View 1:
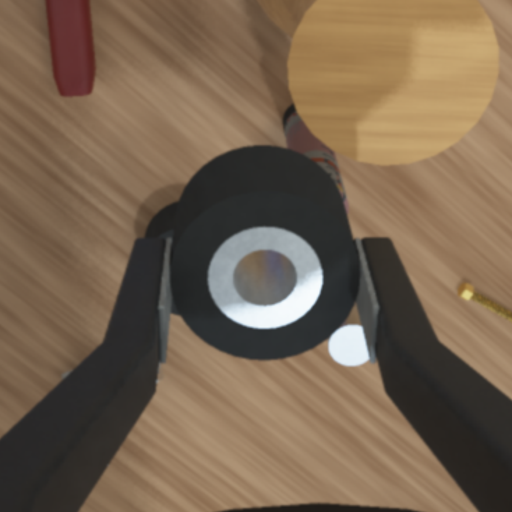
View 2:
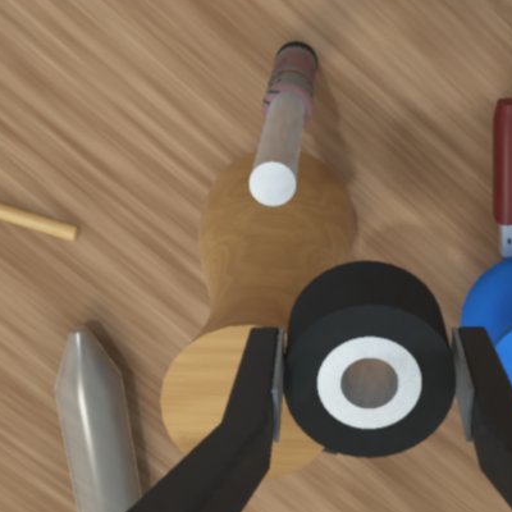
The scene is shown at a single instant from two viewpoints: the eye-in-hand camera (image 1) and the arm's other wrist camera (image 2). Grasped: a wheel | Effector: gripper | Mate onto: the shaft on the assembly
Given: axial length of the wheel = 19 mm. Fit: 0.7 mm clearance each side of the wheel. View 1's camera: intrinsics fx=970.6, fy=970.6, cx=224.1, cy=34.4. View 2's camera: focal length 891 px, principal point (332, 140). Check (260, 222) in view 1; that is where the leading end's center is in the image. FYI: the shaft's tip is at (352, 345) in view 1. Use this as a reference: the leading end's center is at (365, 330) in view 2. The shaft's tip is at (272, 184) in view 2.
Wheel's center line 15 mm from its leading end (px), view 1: (264, 265)
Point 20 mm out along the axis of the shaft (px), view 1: (366, 414)
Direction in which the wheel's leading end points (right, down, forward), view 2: [0.00, -0.29, 0.96]
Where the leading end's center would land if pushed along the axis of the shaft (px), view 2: (364, 318)
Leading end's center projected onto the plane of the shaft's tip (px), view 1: (259, 210)

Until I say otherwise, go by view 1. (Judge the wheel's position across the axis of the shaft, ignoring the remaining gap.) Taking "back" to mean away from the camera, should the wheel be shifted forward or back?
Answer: back

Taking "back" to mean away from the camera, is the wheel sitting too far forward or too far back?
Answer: too far forward

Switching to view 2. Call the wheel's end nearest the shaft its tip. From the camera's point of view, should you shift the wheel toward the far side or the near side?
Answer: The near side
